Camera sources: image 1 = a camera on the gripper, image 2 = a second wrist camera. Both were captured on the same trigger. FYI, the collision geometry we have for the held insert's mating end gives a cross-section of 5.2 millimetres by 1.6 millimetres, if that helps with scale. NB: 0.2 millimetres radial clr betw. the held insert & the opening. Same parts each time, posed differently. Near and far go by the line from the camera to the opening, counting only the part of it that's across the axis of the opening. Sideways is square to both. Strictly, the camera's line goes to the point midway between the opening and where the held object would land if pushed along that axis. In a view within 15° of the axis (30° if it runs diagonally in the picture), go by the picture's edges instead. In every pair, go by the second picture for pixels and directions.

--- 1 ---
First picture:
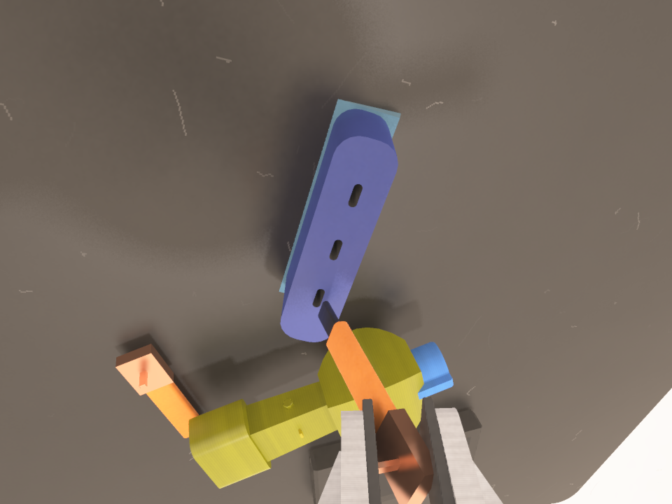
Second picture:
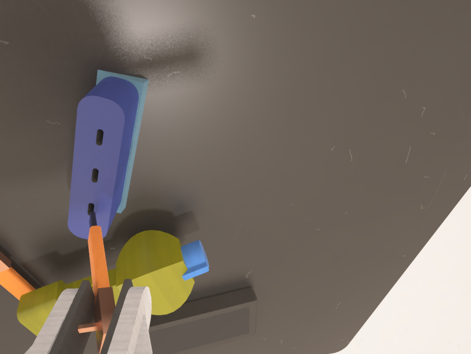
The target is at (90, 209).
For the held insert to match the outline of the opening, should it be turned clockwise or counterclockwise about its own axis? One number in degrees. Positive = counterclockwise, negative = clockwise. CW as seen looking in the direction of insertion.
+1
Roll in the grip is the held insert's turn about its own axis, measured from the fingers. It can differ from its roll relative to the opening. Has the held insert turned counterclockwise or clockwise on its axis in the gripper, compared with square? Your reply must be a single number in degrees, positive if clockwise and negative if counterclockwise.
+21
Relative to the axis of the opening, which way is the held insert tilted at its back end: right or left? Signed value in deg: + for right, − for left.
+21
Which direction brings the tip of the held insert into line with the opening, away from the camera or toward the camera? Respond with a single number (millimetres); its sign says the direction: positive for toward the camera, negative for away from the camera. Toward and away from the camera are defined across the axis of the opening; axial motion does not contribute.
0
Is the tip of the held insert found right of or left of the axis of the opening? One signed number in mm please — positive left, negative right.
-2

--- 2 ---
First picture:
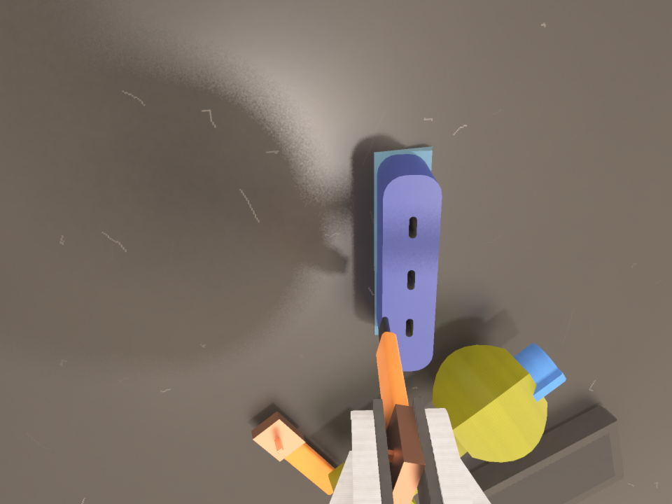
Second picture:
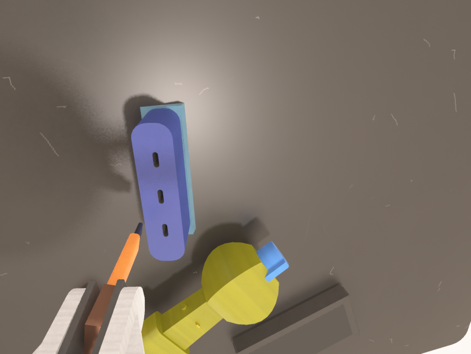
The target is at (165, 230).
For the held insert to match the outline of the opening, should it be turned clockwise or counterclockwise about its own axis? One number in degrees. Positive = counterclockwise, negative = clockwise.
+14
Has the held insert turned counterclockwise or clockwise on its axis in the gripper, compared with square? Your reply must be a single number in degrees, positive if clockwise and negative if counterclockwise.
+14
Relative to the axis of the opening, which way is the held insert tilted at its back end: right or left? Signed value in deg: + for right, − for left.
0
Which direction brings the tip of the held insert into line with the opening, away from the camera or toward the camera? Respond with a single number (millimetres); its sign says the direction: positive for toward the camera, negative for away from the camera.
-1
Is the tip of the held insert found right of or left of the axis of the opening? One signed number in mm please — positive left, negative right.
+9

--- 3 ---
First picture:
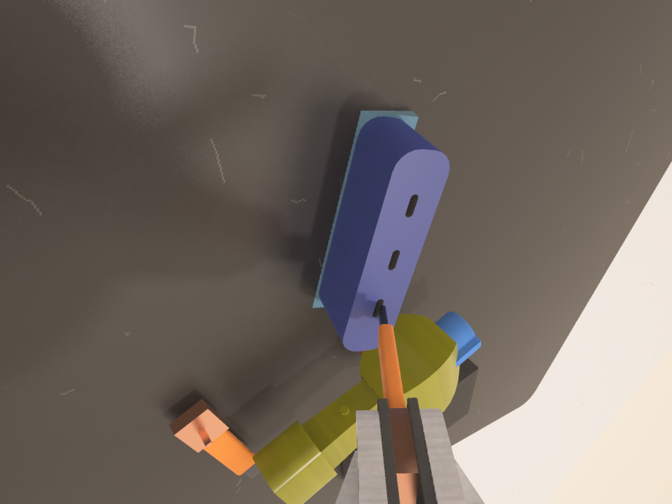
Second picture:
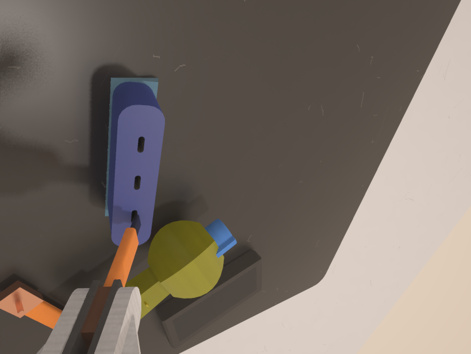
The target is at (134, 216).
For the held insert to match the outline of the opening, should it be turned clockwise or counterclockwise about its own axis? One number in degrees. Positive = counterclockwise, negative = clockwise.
-14
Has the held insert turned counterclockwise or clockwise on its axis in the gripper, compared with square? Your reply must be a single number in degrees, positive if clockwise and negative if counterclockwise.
0
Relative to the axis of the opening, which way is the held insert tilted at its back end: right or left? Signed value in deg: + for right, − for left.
-20
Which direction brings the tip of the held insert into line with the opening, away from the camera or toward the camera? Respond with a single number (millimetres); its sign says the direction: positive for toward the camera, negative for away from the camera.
+1
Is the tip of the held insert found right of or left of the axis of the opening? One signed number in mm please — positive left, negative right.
-1
